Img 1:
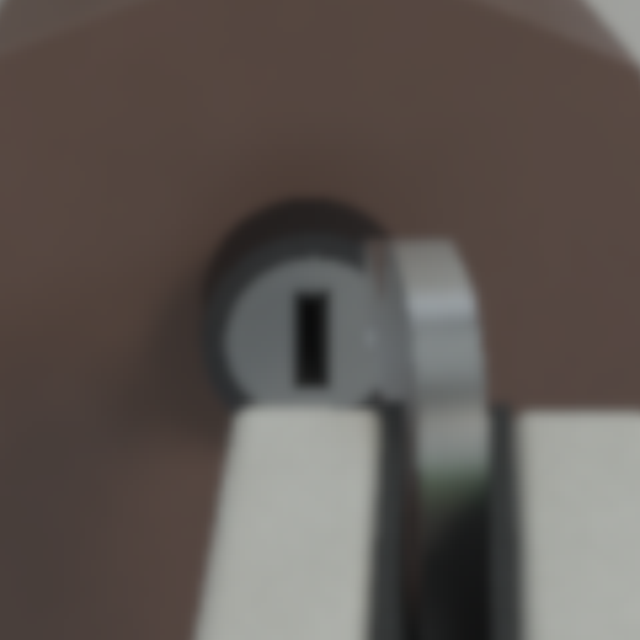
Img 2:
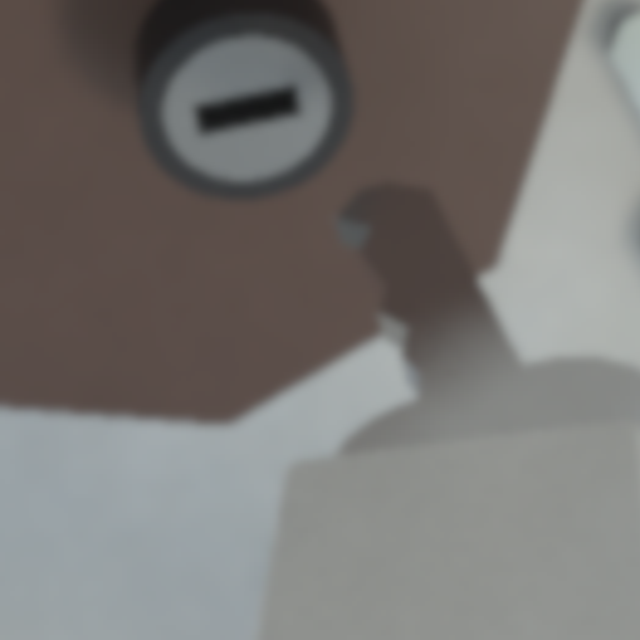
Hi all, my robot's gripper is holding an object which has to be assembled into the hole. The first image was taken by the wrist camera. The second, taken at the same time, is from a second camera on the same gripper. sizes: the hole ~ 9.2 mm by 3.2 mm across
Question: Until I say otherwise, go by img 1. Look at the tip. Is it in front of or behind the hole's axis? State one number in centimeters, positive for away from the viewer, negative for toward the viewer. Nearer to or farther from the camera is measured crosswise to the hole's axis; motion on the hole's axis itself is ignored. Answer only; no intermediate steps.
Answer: -0.81

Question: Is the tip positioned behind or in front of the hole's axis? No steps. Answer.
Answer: In front

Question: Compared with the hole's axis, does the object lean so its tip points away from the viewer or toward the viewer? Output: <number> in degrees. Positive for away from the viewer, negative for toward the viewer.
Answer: +5

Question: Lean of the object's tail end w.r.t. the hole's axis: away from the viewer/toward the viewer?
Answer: Toward
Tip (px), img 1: (381,282)
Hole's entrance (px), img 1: (311,339)
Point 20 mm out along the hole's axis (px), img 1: (324,442)
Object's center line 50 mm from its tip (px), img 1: (448,533)
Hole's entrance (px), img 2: (247,109)
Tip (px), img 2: (375,198)
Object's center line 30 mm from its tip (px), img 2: (478,417)
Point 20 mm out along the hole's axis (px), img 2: (270,238)
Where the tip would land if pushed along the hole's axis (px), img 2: (357,134)
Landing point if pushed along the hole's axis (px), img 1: (370,238)

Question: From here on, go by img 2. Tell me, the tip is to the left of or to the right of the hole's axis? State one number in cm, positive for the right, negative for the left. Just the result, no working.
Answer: +0.90

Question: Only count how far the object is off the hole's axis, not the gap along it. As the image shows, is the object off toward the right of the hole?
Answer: Yes
